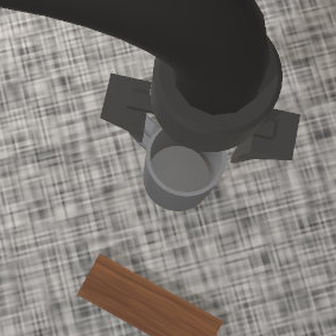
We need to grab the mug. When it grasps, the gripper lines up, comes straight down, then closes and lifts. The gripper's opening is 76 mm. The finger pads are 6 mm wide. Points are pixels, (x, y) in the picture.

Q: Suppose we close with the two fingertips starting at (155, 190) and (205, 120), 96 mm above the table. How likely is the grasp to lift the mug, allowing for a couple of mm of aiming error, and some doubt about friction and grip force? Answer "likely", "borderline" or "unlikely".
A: likely
